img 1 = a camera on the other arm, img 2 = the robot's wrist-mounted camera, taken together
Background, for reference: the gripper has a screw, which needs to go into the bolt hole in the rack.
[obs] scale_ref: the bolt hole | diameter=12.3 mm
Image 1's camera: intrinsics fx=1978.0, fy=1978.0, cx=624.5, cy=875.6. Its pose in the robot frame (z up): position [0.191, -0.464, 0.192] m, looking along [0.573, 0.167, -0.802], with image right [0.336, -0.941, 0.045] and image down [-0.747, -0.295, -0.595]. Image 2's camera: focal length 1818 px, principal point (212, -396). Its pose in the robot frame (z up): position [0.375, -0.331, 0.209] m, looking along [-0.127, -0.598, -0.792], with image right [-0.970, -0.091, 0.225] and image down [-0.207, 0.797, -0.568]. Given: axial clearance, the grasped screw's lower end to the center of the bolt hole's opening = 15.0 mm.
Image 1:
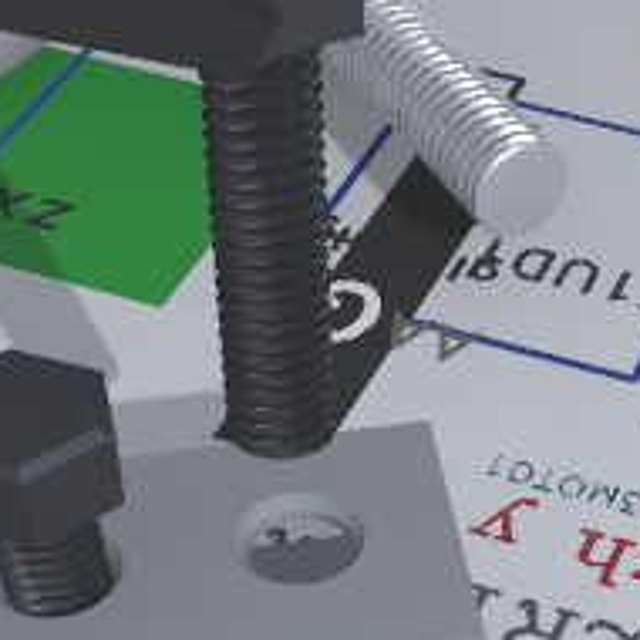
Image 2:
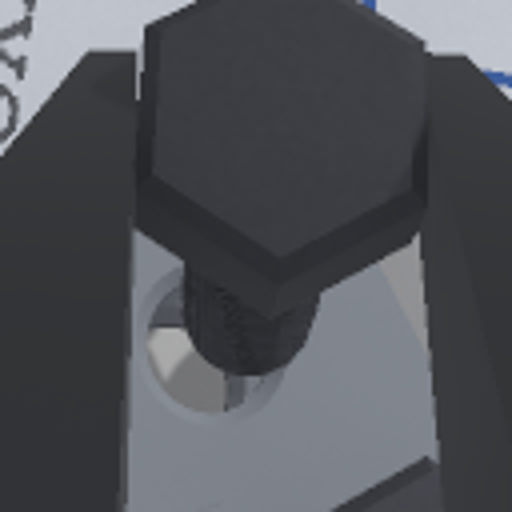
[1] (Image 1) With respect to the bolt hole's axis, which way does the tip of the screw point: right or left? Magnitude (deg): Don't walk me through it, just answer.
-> left, 3°
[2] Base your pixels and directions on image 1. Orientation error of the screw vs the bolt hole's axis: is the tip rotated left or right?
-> left
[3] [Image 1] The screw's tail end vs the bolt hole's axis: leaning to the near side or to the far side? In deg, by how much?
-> far side, 11°
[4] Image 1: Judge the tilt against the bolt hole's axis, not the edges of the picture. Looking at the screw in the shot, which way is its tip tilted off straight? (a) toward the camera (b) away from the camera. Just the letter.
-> a
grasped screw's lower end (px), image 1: (281, 434)
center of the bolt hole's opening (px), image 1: (299, 538)
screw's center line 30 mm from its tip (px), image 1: (266, 164)
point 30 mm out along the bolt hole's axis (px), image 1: (273, 324)
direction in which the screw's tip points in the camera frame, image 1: [-0.06, 0.74, 0.67]
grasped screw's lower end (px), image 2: (246, 308)
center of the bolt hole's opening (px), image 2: (211, 341)
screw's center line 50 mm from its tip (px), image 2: (279, 129)
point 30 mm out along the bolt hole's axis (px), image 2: (293, 252)
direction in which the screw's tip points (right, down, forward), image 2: [-0.03, 0.56, 0.83]
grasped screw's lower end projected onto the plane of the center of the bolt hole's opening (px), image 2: (209, 349)
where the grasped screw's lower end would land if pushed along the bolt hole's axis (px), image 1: (293, 535)
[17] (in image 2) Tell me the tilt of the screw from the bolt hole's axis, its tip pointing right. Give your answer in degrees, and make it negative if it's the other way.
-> 11
